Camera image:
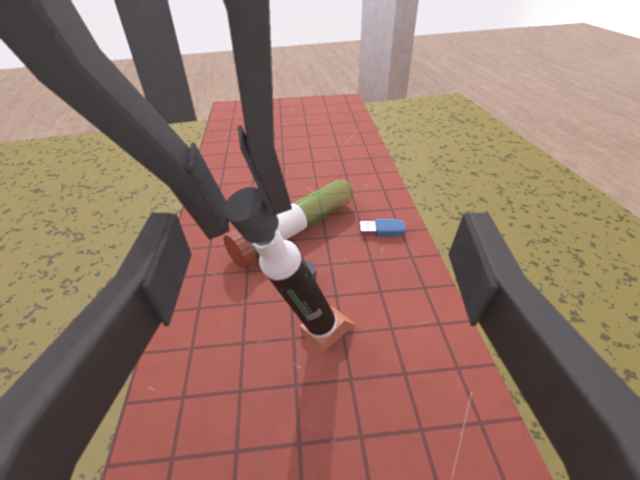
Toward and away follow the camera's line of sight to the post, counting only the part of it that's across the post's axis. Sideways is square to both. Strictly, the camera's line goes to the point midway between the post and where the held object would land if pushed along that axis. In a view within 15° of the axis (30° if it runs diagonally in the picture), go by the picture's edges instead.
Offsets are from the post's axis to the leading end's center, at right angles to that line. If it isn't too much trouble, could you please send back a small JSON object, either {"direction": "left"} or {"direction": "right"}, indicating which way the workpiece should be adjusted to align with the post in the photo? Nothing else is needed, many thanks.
{"direction": "left"}
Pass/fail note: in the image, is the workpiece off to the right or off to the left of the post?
Off to the right
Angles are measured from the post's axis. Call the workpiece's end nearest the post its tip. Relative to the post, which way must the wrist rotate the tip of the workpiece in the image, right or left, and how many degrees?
Left, 3 degrees
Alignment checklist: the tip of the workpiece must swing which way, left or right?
left
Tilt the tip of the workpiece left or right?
Left
